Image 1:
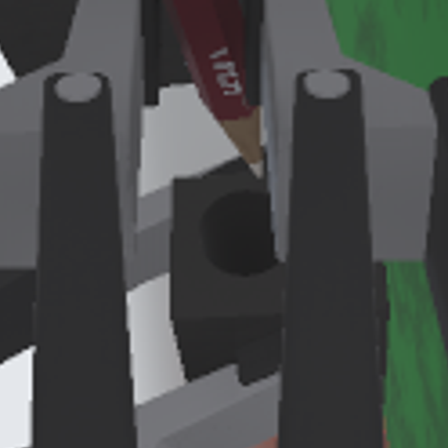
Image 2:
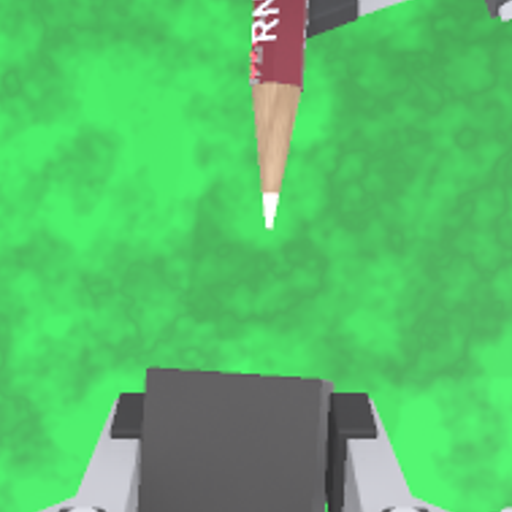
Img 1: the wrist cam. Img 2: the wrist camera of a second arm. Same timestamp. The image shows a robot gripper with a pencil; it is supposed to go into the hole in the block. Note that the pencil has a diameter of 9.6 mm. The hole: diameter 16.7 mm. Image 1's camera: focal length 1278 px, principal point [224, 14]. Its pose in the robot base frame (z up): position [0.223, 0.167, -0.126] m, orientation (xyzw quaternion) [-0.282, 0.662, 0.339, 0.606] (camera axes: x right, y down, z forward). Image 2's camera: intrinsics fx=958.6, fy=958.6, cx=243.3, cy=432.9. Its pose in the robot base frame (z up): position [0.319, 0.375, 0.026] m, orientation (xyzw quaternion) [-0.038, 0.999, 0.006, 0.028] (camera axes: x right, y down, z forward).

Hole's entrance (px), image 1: [245, 232]
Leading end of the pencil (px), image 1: [259, 174]
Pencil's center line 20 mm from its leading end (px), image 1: [236, 105]
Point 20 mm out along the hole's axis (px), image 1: [238, 173]
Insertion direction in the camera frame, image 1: [0.07, 0.61, 0.79]
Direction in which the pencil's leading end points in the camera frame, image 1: [0.19, 0.60, 0.78]
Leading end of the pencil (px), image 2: [268, 228]
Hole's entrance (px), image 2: [235, 373]
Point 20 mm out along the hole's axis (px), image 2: [243, 253]
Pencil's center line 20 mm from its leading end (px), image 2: [275, 105]
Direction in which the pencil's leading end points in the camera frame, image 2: [-0.05, 0.98, 0.17]
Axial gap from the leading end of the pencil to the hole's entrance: 24.9 mm
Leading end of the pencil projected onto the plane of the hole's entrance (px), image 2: [258, 375]
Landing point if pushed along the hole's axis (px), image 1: [267, 248]

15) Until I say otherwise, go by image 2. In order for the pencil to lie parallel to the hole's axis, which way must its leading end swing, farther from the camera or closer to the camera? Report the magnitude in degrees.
7° closer

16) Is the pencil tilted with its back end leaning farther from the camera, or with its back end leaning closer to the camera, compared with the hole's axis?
Closer

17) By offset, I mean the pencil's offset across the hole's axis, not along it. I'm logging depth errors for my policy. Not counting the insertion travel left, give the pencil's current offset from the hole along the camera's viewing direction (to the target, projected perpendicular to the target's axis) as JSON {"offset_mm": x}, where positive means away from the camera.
{"offset_mm": 3.1}

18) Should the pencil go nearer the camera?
Yes
